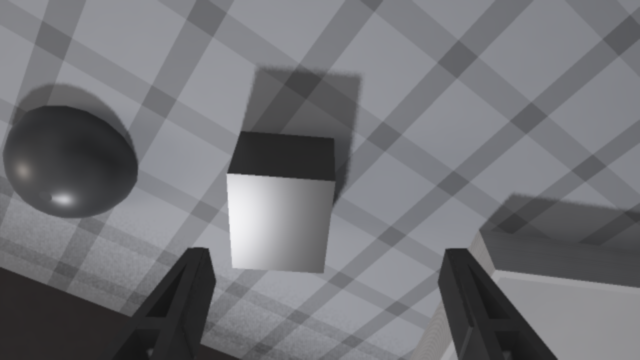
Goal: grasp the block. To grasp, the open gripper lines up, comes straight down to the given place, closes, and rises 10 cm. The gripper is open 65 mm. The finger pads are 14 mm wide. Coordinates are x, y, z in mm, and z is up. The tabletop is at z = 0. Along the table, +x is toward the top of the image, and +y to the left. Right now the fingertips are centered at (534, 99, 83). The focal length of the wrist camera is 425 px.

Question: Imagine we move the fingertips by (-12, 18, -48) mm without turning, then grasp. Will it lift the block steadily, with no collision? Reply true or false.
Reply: false
